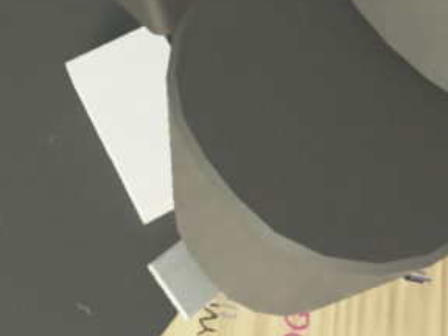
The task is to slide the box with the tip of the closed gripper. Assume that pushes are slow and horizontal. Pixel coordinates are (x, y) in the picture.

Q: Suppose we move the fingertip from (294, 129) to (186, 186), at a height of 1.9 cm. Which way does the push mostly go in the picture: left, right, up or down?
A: left

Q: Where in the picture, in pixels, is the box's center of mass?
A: (150, 119)

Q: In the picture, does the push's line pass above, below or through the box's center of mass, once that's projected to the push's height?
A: Below it

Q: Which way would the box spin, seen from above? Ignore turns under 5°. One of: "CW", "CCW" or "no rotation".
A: CW
